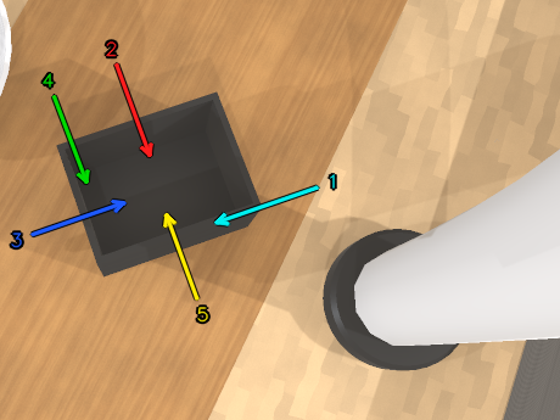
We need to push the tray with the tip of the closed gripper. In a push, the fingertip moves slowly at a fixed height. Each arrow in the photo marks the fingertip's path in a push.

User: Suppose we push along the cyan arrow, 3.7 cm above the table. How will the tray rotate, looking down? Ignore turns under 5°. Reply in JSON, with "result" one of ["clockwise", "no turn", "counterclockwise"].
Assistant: {"result": "clockwise"}
